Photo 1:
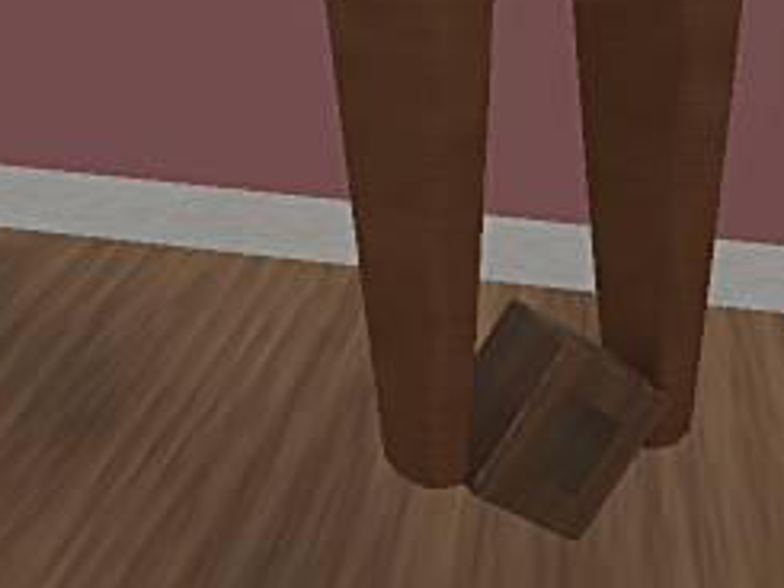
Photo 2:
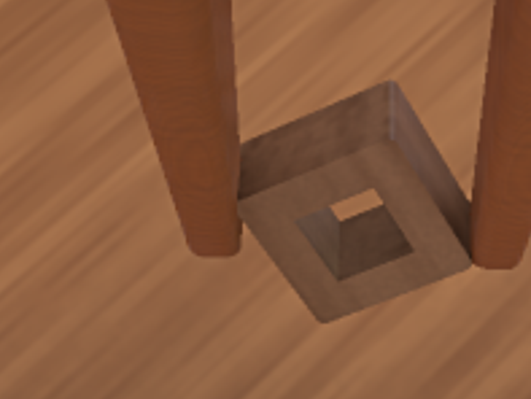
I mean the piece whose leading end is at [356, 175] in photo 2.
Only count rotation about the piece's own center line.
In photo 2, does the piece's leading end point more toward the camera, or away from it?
away

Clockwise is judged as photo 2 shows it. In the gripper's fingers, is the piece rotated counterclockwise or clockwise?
counterclockwise

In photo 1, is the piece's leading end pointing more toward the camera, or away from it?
toward

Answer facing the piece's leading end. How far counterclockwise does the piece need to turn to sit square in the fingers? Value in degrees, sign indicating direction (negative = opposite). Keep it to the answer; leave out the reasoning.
30

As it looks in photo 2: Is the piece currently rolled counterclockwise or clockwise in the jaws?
counterclockwise

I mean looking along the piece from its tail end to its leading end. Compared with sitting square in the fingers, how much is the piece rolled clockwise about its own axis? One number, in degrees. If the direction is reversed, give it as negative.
-30
